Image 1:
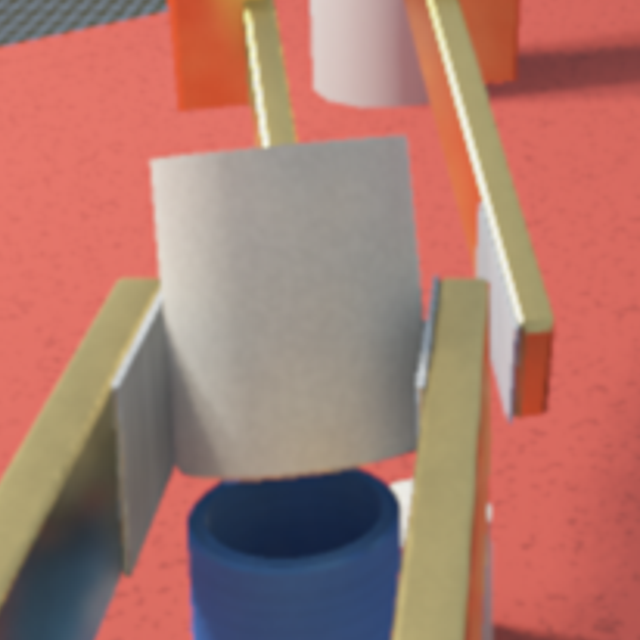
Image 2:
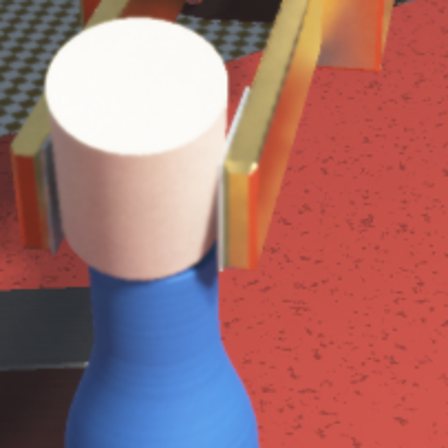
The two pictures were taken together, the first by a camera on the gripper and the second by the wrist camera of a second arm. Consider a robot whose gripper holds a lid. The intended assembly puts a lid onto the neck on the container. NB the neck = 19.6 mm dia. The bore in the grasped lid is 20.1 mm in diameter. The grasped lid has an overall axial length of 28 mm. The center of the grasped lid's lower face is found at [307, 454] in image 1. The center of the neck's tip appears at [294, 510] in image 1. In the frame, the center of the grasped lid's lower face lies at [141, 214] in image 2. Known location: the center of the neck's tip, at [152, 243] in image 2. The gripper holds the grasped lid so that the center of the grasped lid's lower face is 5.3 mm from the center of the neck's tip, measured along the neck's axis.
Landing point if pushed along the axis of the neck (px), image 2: [142, 245]
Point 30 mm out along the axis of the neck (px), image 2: [143, 60]
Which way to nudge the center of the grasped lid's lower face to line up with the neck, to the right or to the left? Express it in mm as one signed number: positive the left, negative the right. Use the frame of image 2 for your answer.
-1
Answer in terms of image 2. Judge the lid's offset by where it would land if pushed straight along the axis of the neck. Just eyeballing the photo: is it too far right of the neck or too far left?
It's too far left.
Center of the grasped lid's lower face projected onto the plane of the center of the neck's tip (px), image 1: [309, 506]
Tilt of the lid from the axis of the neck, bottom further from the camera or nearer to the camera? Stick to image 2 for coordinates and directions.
Further
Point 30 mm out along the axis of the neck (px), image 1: [282, 202]
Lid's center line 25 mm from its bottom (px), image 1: [283, 180]
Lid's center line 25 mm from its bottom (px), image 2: [137, 99]
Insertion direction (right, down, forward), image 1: [0.00, 0.97, 0.25]
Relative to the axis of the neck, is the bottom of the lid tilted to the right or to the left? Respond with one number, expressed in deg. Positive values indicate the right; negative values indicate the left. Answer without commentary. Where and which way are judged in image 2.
-1
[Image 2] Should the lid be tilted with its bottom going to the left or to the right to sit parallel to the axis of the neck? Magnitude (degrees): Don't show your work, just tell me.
Right, 1°
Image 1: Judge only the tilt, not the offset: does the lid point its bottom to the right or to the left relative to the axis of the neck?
Right
